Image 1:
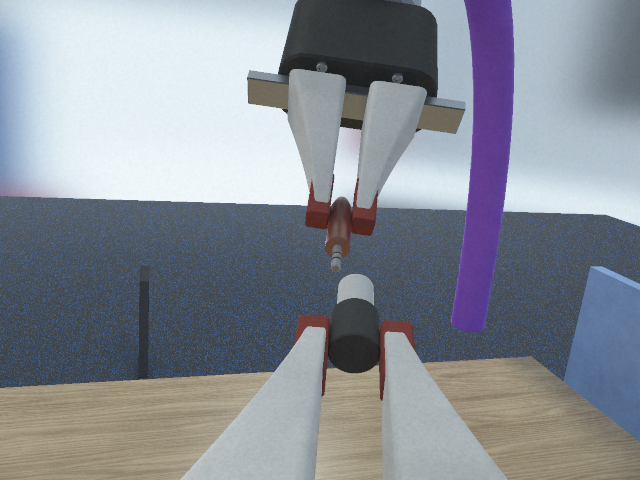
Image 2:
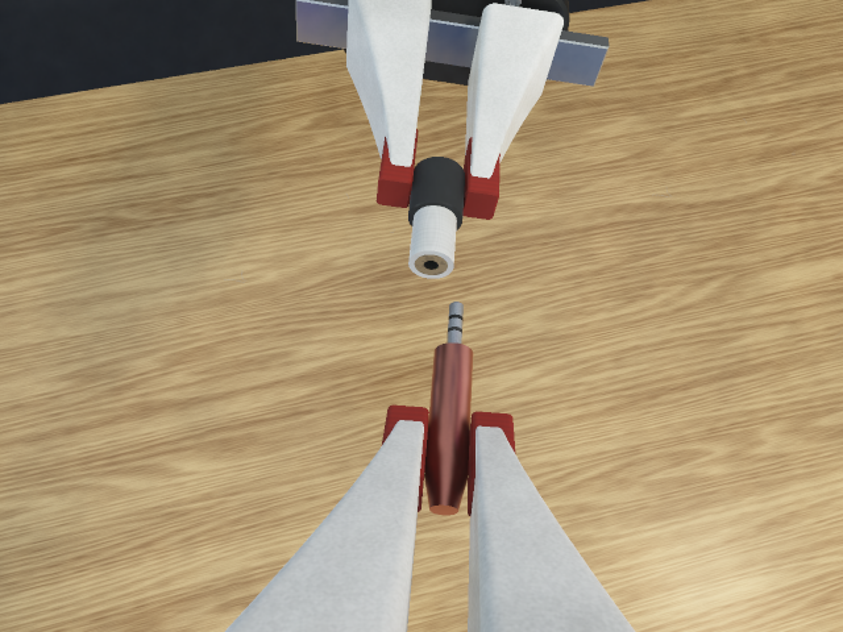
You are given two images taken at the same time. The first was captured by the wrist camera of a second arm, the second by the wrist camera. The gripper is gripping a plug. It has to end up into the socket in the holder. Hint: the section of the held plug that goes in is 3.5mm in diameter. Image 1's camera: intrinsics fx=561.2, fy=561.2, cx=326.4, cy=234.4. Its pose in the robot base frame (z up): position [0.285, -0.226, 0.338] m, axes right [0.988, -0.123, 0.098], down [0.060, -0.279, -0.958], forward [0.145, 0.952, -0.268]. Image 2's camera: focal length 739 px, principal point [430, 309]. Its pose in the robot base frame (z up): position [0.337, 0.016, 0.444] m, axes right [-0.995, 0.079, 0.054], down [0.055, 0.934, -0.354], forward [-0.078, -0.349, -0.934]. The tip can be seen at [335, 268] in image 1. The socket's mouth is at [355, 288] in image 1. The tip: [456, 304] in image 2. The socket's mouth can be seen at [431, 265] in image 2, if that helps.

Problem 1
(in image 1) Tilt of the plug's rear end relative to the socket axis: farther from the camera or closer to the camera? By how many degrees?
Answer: 0°
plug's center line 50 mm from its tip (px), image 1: [341, 204]
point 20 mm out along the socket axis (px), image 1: [356, 256]
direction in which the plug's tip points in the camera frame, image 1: [-0.06, 0.48, -0.87]
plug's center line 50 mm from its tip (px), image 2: [444, 502]
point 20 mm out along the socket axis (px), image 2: [425, 331]
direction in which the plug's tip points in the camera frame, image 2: [0.07, -0.82, 0.57]
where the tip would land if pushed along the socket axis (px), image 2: [458, 268]
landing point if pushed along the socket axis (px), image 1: [334, 287]

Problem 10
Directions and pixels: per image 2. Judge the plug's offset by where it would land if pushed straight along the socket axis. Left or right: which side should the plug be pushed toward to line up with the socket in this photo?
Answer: left

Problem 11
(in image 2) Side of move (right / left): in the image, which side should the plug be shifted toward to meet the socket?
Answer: Left
